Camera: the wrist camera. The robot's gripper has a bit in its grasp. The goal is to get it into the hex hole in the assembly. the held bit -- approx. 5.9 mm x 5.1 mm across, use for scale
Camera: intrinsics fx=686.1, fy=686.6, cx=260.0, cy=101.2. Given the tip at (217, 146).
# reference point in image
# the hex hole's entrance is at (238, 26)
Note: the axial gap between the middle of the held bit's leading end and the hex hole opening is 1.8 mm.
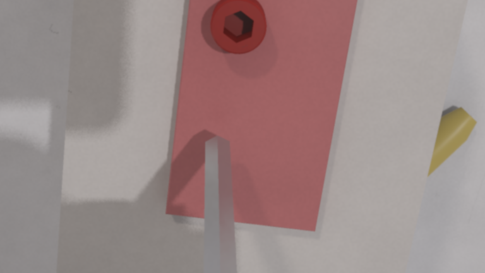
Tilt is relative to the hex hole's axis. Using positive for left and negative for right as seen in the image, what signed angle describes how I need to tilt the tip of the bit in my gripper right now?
-3°
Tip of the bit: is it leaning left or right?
Left.
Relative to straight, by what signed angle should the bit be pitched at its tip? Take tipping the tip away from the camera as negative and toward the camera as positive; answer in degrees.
-7°
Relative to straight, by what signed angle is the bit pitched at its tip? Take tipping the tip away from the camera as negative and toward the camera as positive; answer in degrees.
+7°
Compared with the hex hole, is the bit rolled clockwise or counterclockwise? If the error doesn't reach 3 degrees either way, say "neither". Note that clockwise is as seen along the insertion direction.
counterclockwise
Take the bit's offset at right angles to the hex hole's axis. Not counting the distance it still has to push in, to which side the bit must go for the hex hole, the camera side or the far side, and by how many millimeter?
To the camera side, 25.6 mm.
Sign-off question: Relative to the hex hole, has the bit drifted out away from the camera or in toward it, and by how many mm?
Out away from the camera, 25.6 mm
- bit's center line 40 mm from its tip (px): (220, 265)
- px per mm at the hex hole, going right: 4.9
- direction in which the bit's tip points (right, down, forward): [-0.07, -0.41, 0.91]
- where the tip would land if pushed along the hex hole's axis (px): (218, 144)
